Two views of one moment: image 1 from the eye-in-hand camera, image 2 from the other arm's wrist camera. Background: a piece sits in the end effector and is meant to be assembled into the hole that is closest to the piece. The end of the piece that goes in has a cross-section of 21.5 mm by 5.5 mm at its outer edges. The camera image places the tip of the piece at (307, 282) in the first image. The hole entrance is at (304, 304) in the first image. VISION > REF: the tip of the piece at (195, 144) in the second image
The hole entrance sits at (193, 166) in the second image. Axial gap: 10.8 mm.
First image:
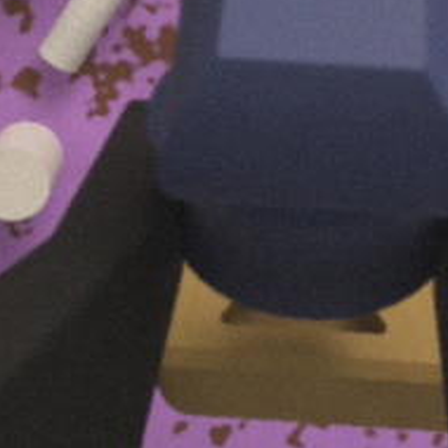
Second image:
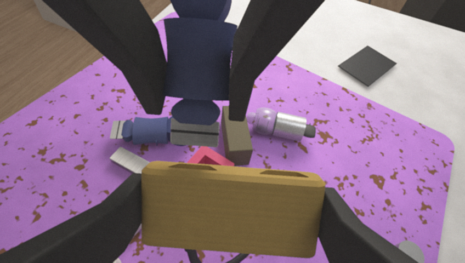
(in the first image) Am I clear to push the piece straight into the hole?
Yes. It's lined up and straight, so slide it straight in.
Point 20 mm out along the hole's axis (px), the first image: (305, 261)
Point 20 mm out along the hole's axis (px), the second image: (195, 124)
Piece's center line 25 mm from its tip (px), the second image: (197, 89)
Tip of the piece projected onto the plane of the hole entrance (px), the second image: (194, 166)
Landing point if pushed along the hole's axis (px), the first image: (306, 305)
